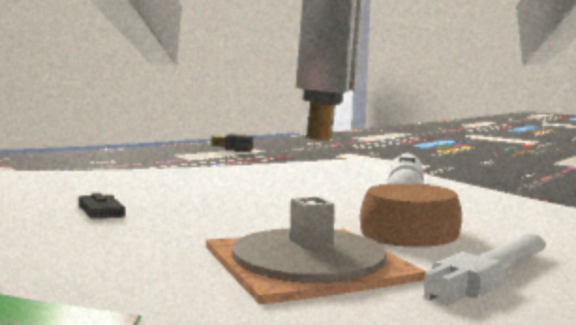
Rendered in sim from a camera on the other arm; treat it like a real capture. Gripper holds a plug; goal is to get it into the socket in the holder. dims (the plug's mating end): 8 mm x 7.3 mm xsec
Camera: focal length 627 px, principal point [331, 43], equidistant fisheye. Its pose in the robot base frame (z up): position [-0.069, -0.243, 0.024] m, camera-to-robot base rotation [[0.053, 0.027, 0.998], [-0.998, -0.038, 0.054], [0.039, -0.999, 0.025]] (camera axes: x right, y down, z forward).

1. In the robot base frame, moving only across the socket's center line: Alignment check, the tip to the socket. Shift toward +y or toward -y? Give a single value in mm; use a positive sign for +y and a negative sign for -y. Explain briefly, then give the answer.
Move to the right ≈ -1.3 mm, along [0.07, -1.00, 0.00]
Move away from the viewer ≈ 7.1 mm, along [1.00, 0.07, 0.00]
y: -1.3 × -1.0 + 7.1 × 0.07 = 1.8 mm
=> 1.8
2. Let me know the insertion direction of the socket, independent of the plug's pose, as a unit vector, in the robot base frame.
[0.00, 0.00, -1.00]
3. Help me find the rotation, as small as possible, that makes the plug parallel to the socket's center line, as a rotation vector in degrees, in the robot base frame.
[-4, 0, 0]
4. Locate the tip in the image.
[318, 139]
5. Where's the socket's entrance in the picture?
[312, 200]
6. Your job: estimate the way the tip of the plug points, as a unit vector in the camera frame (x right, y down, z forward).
[-0.11, 0.99, -0.02]
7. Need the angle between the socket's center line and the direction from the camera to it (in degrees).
77 degrees
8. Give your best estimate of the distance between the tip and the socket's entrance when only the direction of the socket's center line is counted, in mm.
22.1 mm
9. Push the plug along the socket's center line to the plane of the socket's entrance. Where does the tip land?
[316, 205]
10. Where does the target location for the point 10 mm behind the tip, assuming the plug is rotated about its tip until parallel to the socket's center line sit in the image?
[319, 108]
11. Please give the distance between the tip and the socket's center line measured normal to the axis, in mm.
7.2 mm
